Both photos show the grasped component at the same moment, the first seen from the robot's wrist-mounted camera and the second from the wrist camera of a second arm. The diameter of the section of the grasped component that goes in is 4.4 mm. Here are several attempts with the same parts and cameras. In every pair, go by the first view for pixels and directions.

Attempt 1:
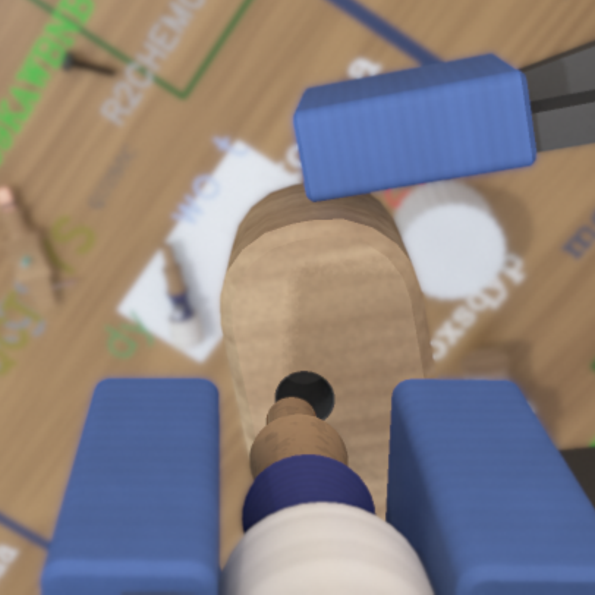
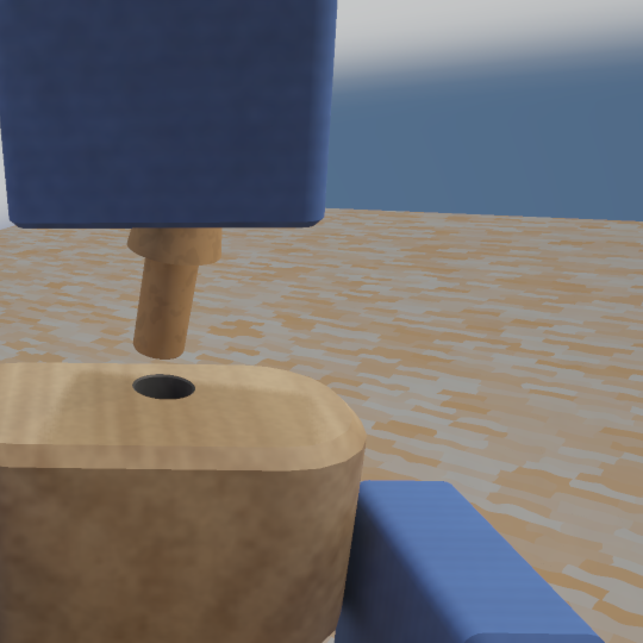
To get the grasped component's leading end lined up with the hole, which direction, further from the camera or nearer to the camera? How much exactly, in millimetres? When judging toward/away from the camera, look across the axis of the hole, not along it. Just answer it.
Nearer, 0.7 mm
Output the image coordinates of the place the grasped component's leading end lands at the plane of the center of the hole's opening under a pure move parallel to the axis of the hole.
[291, 406]
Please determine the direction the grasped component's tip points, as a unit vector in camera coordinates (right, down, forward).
[0.04, -0.12, 0.99]
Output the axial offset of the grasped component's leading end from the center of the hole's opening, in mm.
3.0 mm

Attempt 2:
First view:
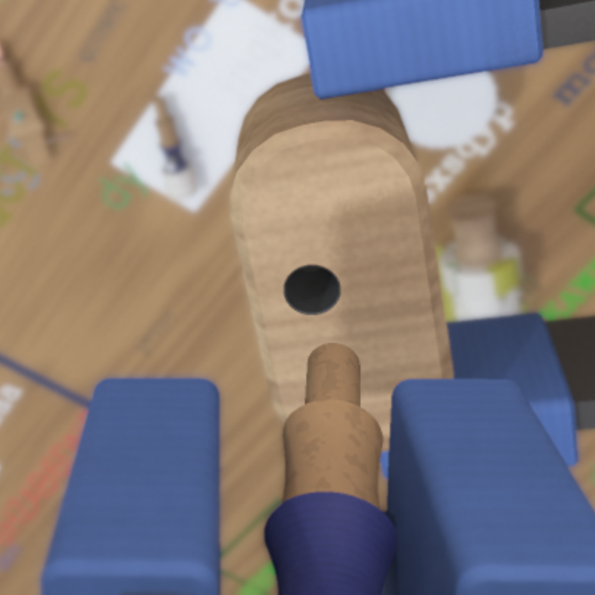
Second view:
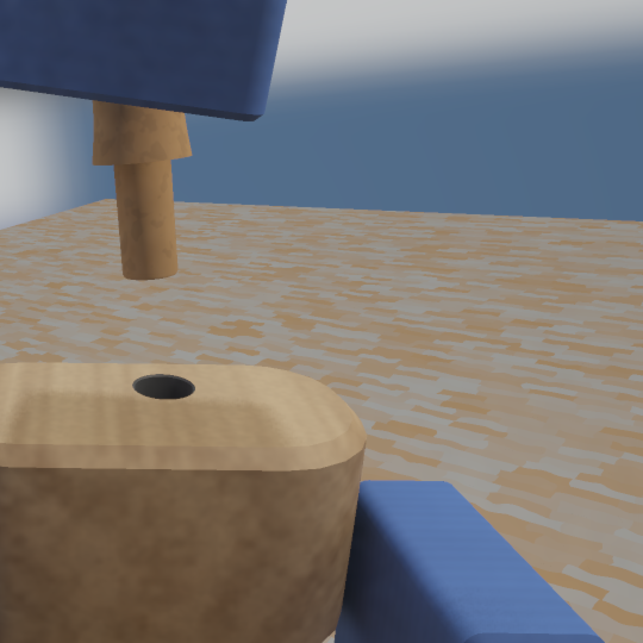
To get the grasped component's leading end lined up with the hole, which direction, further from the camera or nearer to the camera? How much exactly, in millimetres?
Nearer, 1.5 mm
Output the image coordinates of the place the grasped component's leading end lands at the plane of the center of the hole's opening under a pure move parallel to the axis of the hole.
[328, 303]
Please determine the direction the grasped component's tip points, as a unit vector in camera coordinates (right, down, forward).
[0.14, -0.49, 0.86]
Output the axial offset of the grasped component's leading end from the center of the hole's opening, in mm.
10.4 mm

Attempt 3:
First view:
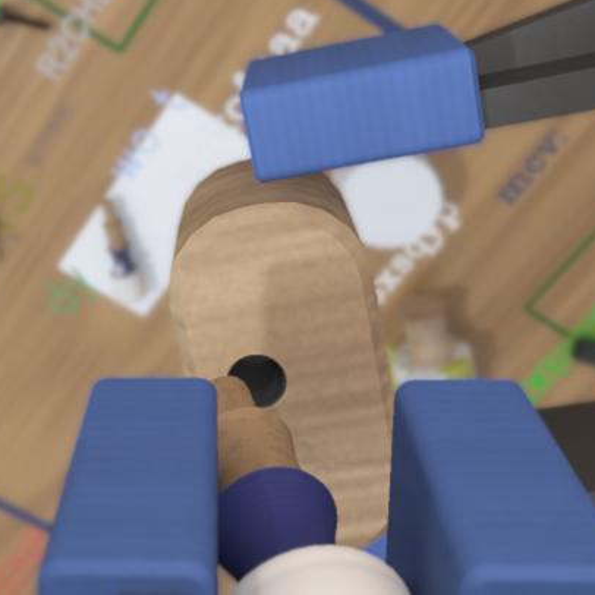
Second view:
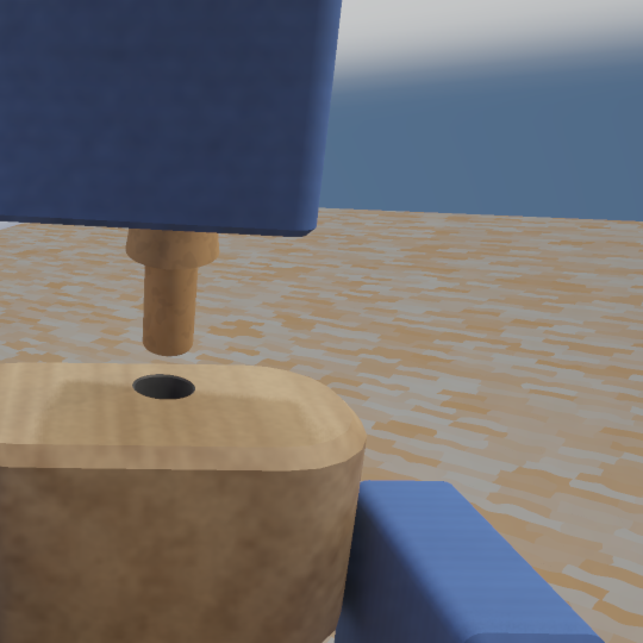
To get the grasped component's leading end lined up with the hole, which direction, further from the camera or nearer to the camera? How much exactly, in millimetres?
0.0 mm
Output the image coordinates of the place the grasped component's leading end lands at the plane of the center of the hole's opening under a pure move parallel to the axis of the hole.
[224, 382]
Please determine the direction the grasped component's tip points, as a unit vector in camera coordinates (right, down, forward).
[-0.14, -0.27, 0.95]
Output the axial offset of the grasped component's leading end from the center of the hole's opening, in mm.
2.9 mm
